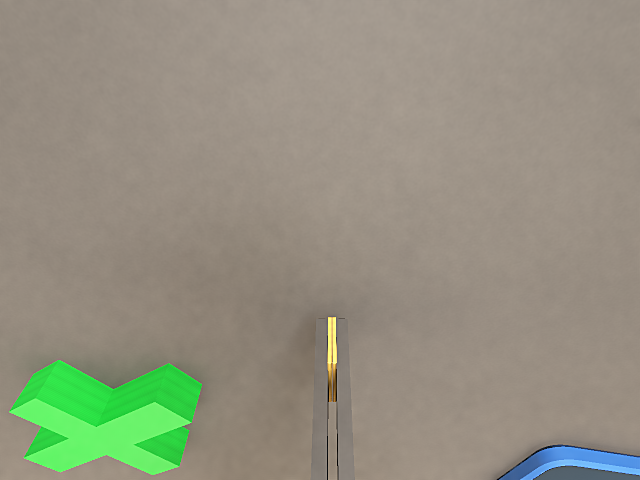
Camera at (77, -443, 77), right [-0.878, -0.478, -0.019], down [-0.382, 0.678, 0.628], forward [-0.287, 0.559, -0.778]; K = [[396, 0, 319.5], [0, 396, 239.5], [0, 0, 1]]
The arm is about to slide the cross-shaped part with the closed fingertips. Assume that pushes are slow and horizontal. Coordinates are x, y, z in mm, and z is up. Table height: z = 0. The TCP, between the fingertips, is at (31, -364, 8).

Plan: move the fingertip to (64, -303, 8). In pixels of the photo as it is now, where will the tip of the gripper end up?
(162, 404)

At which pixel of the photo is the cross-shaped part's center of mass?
(109, 422)

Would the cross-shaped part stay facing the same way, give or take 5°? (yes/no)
yes

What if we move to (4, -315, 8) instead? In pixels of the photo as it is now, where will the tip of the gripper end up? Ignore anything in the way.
(329, 431)

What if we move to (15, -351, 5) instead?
(355, 370)
